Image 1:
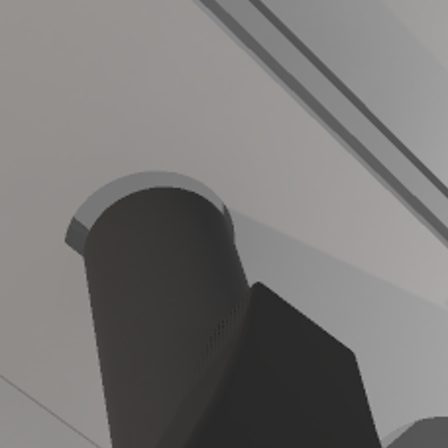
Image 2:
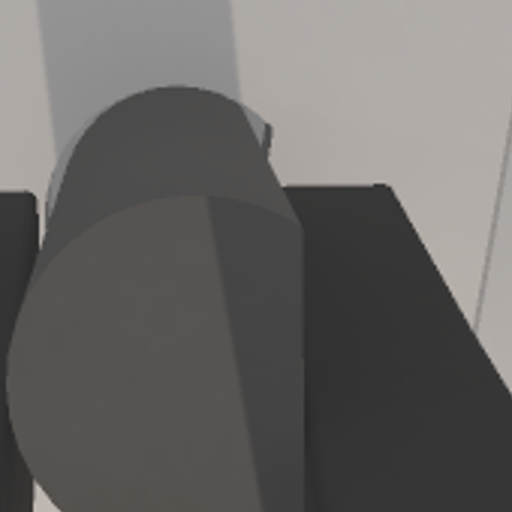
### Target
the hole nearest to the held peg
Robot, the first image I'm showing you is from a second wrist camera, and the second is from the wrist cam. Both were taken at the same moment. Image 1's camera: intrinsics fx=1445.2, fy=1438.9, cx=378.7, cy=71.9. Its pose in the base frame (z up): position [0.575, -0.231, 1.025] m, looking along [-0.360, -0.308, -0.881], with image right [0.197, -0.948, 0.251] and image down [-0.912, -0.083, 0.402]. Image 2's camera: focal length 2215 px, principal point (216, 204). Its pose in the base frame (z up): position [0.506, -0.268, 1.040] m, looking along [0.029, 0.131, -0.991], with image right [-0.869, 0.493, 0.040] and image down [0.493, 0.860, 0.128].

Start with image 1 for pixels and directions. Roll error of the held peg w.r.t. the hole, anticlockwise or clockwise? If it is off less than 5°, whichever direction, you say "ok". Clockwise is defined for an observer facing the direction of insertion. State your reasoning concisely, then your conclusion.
Across its leading end, its midline runs from (123, 295) to (194, 209)
Matched to the hole, that would run from (116, 290) to (201, 214)
So it's rolled about 10° anticlockwise
So: Anticlockwise
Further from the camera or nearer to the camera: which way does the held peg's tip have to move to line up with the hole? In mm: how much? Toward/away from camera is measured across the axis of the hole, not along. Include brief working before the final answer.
Leading end at (158, 252), hole at (150, 246)
Gap along the axis ≈ 0.2 mm
Pushed straight in, it lands at (158, 251)
Its miss has a component of 7.0 px further from the camera
Scale that way ≈ 9.71 px/mm
Offset = 7.0 / 9.71 = 0.7 mm
So: Nearer, 0.7 mm
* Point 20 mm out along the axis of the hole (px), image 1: (180, 380)
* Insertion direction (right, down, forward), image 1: [-0.25, -0.40, 0.88]
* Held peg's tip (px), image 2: (177, 200)
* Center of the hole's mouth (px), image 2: (176, 216)
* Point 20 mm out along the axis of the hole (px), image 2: (185, 272)
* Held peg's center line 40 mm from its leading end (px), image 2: (190, 331)
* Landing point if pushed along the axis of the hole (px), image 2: (176, 200)
